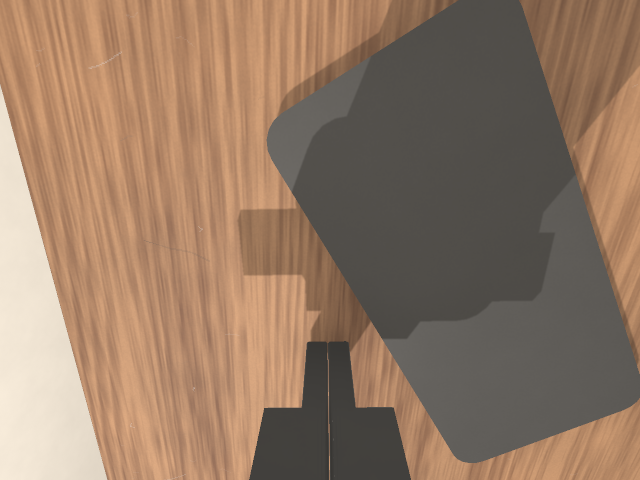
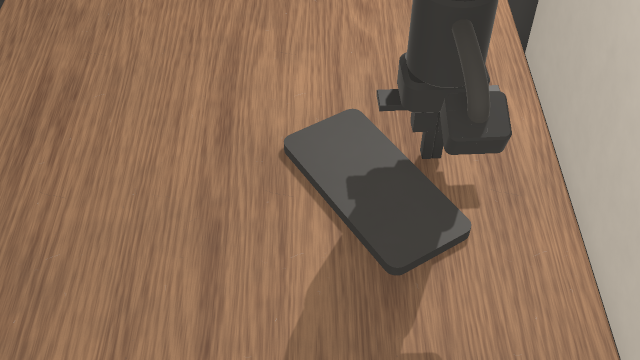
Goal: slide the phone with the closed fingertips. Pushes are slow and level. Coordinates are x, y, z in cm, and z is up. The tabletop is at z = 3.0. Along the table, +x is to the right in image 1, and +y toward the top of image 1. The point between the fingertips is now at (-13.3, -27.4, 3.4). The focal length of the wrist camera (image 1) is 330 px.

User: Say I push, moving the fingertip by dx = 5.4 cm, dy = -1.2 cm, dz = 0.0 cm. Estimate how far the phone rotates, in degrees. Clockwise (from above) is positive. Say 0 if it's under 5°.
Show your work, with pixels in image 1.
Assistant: The push goes from (327, 353) to (461, 377).
In image 1, it goes mostly right.
The center of mass is at (473, 279).
The push's line passes below the center of mass.
Pushing right, below the center of mass, turns it counterclockwise.
Answer: -18
